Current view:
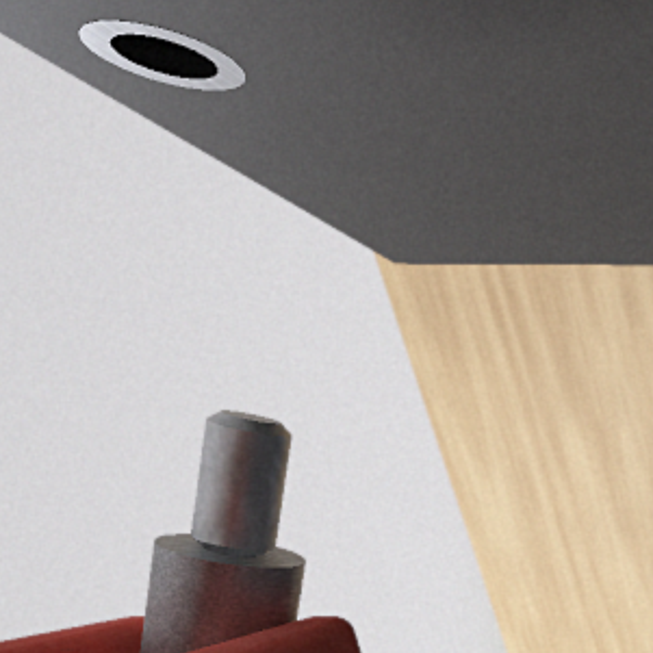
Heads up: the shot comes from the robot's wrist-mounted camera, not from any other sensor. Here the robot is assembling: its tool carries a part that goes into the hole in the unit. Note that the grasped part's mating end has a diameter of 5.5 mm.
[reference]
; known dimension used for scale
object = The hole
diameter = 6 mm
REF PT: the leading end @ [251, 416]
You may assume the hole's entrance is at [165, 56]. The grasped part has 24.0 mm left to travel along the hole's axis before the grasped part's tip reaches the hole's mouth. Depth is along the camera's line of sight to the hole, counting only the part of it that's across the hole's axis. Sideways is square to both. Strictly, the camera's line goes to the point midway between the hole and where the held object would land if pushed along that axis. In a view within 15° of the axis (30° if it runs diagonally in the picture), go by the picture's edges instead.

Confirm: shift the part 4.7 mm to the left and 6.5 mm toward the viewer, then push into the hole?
Not yet. Swing the part's tail end 7° to the right and 17° toward the viewer, pivoting on its leading end. Then make that move, and guide it straight in.

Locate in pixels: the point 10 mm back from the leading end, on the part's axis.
[234, 538]

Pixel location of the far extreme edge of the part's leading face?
[251, 414]

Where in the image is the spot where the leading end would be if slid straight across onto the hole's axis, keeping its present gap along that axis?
[171, 393]

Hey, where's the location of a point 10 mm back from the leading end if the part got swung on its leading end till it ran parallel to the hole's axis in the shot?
[253, 542]

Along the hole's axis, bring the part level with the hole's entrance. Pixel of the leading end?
[246, 112]
